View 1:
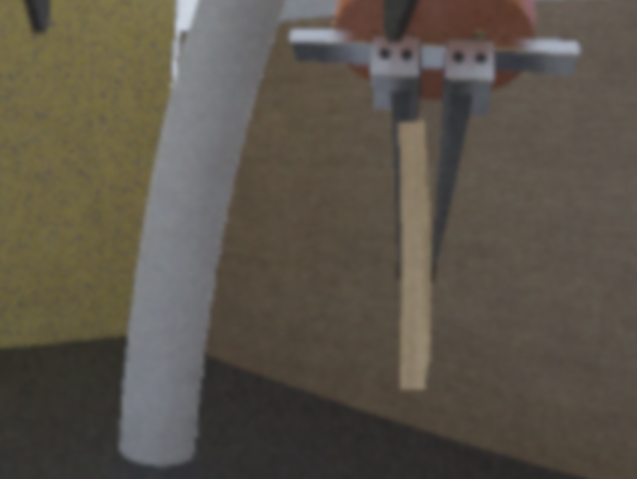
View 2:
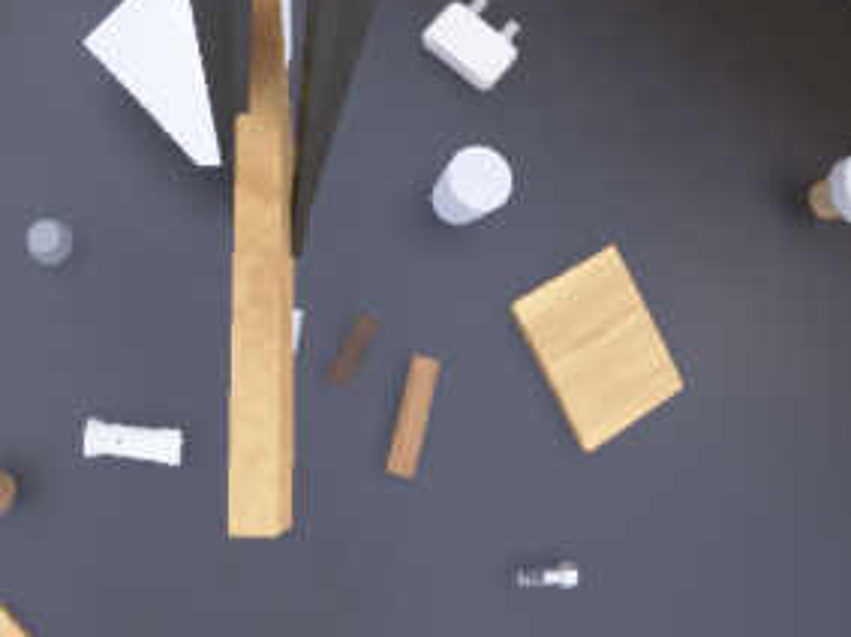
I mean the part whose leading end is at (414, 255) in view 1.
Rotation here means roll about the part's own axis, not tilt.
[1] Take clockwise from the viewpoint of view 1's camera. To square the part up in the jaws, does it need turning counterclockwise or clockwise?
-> Clockwise
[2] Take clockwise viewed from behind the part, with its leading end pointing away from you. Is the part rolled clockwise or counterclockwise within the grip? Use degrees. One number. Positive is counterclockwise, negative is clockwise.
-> -6
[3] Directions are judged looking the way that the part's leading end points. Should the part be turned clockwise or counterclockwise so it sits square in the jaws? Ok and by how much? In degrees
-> Counterclockwise, 6 degrees
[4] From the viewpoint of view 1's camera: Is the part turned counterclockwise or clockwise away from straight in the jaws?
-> Counterclockwise
